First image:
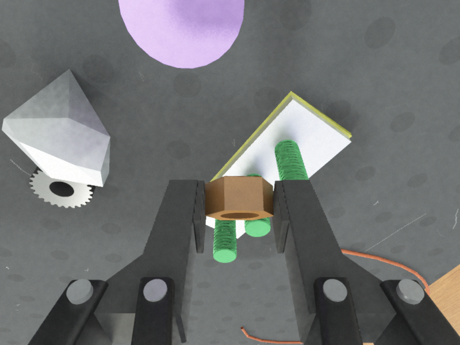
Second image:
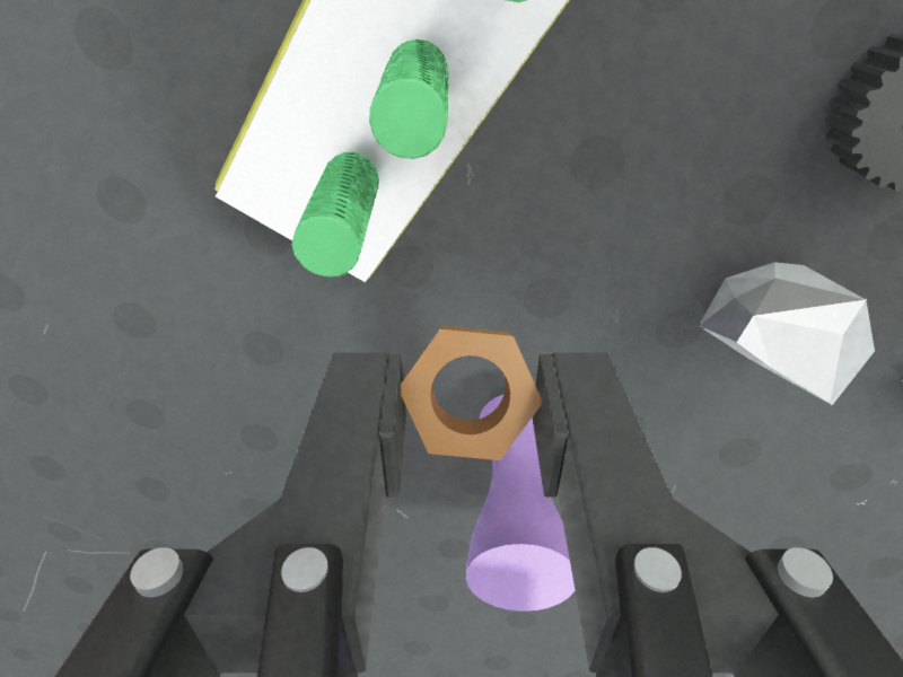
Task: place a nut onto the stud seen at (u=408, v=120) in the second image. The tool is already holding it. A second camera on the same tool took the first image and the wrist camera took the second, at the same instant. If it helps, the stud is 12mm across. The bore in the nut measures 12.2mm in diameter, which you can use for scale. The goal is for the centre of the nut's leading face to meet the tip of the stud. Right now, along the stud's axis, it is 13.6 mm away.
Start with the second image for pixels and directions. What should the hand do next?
Tilt the nut's back end 32° away from the camera, pivoting on its leading end. Shift the nut 11 mm left and 39 mm towards the camera. Then push it straight on.
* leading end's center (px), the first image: (239, 184)
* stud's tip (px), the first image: (257, 229)
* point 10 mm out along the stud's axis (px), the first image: (259, 248)
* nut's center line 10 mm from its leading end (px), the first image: (239, 215)
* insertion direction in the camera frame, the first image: [0.00, -0.65, 0.76]
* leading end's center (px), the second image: (469, 385)
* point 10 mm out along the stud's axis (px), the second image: (403, 142)
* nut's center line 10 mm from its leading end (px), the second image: (470, 395)
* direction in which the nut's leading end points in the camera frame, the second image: [0.01, -0.07, 1.00]
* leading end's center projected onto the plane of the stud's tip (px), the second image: (467, 337)
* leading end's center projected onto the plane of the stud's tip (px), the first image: (238, 158)

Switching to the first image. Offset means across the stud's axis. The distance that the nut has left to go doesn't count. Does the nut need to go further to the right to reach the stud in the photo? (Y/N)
Y
